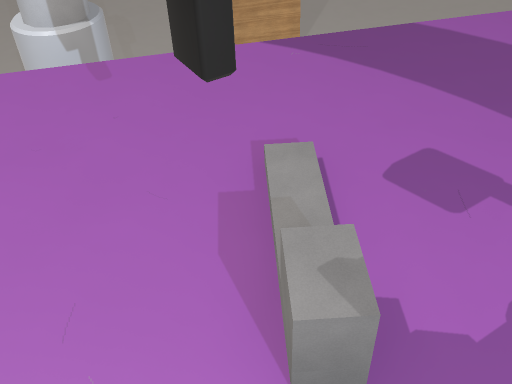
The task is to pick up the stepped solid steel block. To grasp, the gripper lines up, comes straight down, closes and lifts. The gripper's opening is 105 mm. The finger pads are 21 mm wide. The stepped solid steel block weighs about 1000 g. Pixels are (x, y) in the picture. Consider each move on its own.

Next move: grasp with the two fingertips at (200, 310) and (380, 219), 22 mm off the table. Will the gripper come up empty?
Yes.

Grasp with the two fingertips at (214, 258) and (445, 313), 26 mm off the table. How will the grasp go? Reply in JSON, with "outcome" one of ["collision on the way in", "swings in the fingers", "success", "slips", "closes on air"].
{"outcome": "swings in the fingers"}
